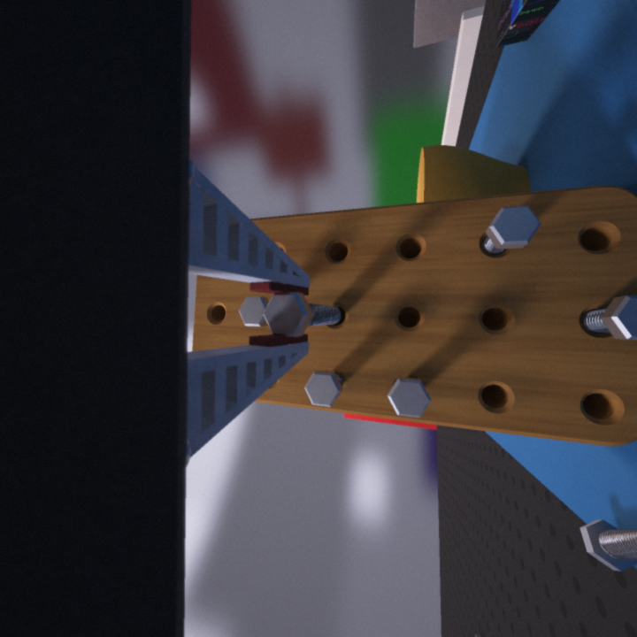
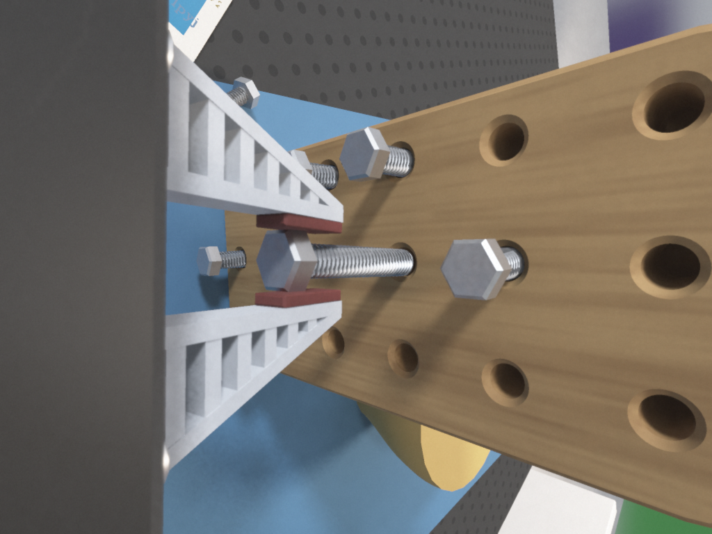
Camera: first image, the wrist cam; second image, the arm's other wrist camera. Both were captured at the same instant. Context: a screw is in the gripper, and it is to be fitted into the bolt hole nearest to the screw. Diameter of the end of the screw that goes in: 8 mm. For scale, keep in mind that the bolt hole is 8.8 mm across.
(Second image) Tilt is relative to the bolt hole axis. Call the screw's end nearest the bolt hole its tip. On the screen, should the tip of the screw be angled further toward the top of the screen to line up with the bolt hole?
Yes
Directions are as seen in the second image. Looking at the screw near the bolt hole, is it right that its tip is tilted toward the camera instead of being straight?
No
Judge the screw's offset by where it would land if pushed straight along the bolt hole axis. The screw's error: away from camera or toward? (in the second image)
Toward the camera.
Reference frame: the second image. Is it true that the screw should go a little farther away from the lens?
Yes
